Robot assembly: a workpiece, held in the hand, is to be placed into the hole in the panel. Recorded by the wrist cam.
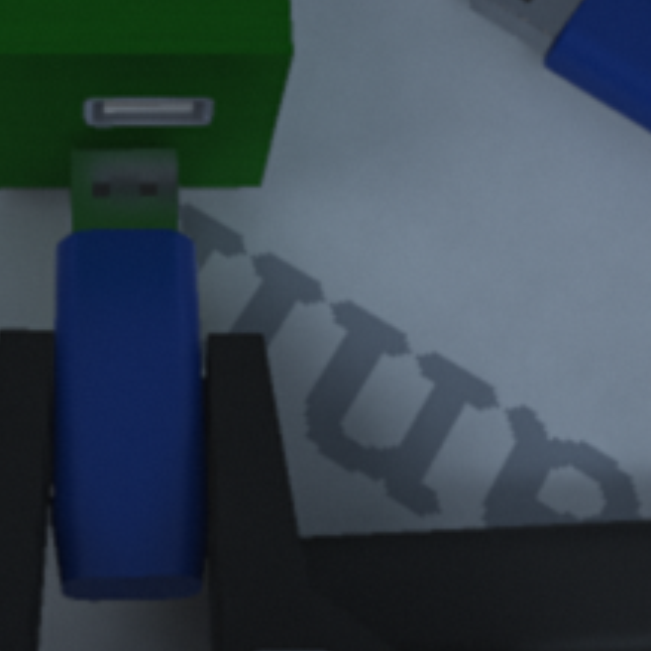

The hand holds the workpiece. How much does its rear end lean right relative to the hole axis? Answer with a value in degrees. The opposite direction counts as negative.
0

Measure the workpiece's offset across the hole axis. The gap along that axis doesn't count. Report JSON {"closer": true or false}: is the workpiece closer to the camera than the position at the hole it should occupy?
{"closer": false}

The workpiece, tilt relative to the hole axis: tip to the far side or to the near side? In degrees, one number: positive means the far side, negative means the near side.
10

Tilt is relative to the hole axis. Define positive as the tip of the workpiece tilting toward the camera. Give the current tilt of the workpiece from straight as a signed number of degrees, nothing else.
-10
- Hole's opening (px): [148, 111]
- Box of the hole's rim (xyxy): [90, 100, 207, 122]
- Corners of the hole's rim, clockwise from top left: [90, 101], [207, 100], [205, 122], [91, 122]
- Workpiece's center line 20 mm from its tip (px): [126, 314]
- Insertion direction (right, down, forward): [-0.02, -0.92, 0.38]
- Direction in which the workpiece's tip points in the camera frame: [-0.03, -0.85, 0.53]
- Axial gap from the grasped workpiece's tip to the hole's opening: 1.4 mm
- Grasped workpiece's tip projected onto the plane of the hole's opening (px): [124, 147]
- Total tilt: 10°
